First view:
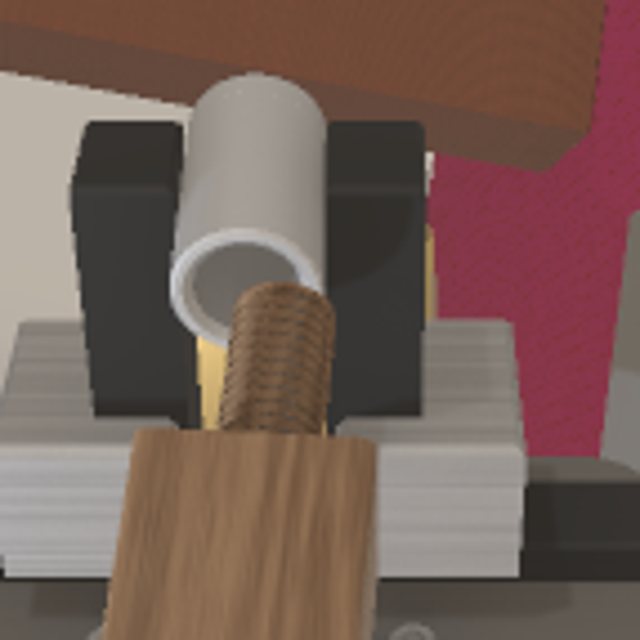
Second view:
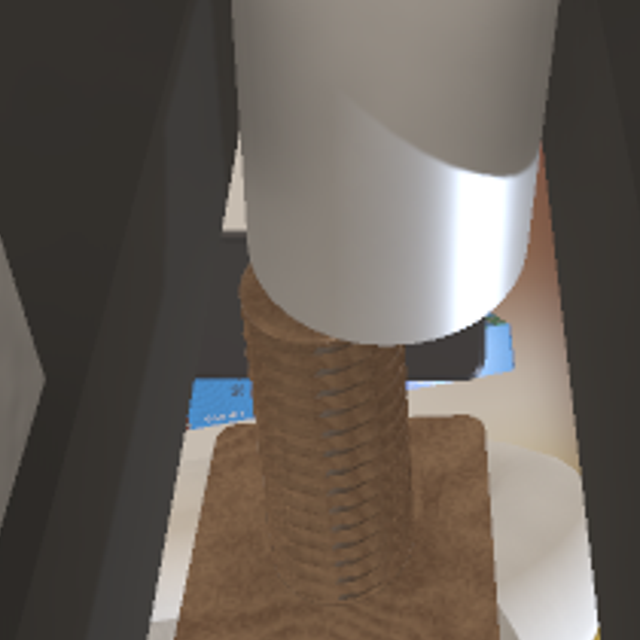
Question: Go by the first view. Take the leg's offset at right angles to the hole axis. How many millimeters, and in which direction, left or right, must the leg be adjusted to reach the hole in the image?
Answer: 4 mm, left
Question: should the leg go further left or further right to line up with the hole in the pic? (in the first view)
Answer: further left
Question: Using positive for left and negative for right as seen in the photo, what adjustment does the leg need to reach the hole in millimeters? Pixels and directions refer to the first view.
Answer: +4 mm
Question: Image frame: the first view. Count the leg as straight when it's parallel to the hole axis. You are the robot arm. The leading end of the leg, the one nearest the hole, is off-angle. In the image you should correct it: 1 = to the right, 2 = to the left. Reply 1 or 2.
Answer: 2
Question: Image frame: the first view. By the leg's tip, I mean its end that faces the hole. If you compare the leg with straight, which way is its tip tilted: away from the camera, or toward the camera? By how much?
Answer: Toward the camera, 8 degrees
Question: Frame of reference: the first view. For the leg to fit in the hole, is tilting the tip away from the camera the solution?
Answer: Yes
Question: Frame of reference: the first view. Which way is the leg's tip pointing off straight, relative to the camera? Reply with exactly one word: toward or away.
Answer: toward
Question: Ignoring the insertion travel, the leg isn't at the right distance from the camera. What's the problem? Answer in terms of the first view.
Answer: It's too close to the camera.
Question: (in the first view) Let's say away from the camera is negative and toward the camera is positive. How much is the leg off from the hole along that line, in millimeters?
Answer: +3 mm
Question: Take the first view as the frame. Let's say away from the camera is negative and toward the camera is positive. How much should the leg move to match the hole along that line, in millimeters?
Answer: -3 mm
